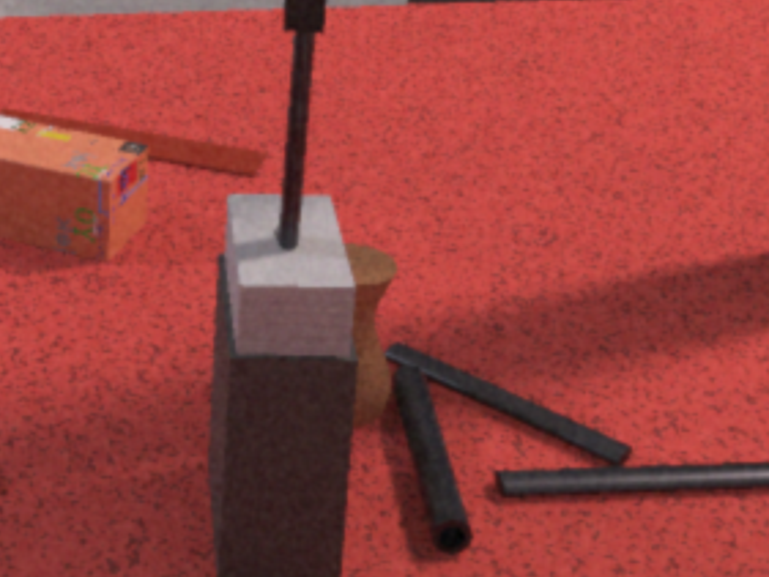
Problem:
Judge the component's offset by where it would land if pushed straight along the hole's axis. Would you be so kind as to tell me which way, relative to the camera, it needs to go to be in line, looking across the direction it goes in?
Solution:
Away from the camera
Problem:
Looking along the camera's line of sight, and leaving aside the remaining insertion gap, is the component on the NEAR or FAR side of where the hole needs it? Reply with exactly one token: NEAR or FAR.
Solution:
NEAR
